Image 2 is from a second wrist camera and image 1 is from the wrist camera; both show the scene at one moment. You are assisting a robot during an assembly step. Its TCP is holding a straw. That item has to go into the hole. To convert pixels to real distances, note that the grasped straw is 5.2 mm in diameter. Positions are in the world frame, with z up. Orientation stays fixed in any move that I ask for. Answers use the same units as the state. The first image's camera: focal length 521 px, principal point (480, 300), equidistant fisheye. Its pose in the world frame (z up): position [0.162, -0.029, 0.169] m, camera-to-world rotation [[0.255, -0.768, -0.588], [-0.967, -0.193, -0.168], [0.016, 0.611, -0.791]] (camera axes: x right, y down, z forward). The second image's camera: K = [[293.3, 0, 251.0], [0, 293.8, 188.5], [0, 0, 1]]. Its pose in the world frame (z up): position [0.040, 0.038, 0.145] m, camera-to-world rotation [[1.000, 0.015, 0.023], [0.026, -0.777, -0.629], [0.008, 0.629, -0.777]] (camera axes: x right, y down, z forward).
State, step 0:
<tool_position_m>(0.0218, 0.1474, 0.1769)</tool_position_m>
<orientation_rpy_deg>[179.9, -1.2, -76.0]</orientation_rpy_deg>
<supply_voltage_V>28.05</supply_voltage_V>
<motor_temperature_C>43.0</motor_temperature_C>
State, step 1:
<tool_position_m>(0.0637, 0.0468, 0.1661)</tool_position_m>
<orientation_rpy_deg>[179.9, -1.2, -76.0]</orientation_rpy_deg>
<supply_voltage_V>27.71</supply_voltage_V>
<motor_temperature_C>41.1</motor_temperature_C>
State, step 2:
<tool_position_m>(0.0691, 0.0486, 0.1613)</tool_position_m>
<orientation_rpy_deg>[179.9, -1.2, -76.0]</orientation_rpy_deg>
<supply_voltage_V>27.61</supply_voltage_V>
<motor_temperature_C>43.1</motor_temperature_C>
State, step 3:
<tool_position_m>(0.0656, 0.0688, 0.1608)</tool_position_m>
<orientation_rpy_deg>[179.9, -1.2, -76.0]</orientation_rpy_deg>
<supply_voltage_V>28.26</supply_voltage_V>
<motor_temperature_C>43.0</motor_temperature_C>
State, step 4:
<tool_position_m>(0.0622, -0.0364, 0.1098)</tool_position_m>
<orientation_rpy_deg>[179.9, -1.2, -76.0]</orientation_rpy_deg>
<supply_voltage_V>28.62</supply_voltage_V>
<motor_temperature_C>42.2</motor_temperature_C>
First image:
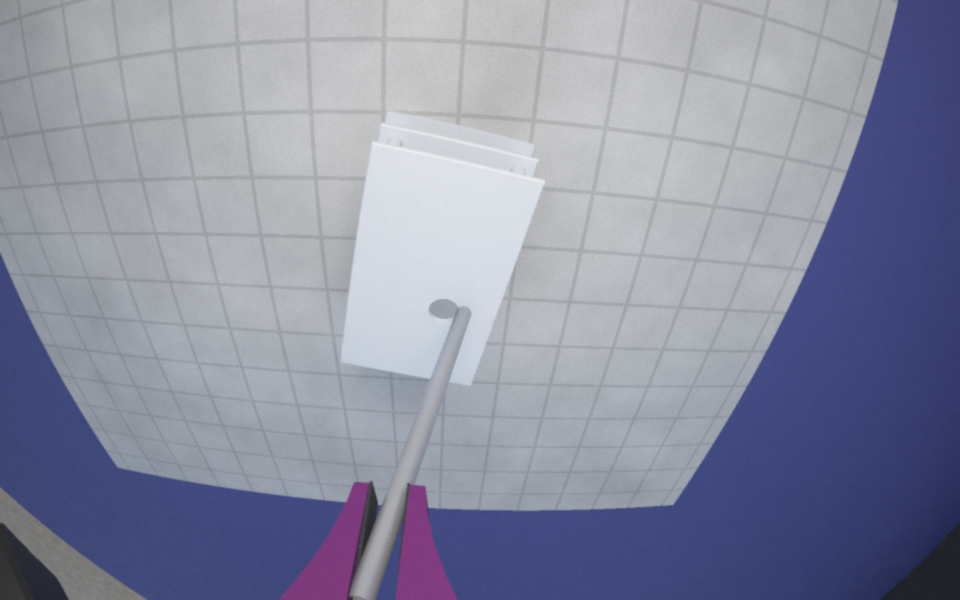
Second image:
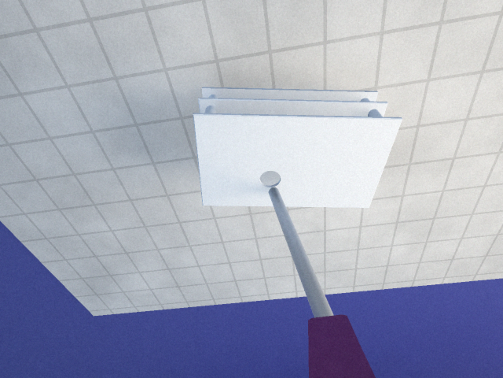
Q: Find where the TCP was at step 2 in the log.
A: (0.0691, 0.0486, 0.1613)

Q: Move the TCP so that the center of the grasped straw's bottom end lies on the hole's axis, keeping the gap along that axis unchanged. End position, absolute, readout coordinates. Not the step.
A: (0.0602, -0.0298, 0.1098)

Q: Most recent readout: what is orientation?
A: [179.9, -1.2, -76.0]
